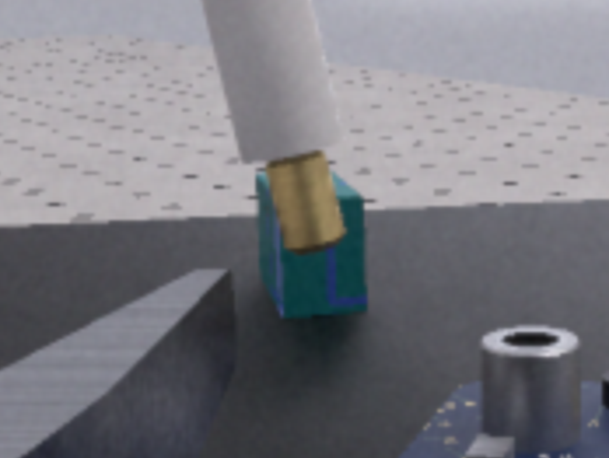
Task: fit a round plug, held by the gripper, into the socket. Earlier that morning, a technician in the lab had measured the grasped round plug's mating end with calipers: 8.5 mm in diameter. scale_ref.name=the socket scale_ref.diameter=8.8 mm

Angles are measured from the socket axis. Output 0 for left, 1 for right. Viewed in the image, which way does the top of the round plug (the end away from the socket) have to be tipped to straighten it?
1
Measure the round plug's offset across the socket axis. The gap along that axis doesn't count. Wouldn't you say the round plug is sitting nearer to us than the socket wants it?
Yes
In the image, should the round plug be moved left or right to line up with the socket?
Right
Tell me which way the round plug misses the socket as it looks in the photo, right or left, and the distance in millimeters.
Left, 30 millimeters
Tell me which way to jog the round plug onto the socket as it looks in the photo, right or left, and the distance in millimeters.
Right, 30 millimeters
